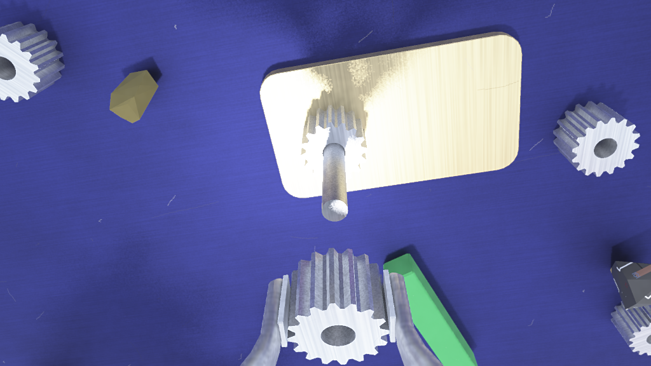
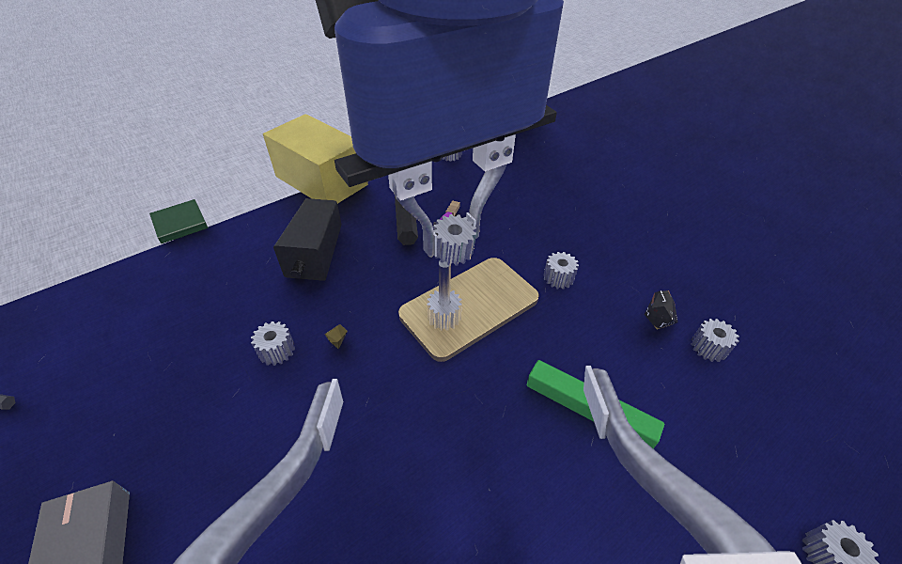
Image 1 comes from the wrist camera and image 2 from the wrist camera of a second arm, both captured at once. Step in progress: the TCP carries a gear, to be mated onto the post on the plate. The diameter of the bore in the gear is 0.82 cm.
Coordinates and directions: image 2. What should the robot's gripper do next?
Swing the gear's tail end 4° to the left and 6° away from the viewer, pivoting on its leading end. Move the gear 4.6 mm to the left and 8.0 mm away from the viewer. Then push it straight on.
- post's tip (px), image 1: (334, 210)
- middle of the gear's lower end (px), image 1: (336, 280)
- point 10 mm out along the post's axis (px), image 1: (335, 231)
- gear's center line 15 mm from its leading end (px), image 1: (338, 329)
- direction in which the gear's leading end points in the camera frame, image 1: [0.00, -0.60, 0.80]
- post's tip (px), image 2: (444, 263)
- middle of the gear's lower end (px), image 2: (452, 249)
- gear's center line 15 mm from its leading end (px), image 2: (454, 231)
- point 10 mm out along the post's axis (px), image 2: (444, 251)
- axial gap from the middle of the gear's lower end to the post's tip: 19.0 mm
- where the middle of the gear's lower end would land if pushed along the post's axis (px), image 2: (452, 272)
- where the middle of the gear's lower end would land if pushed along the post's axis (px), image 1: (335, 236)
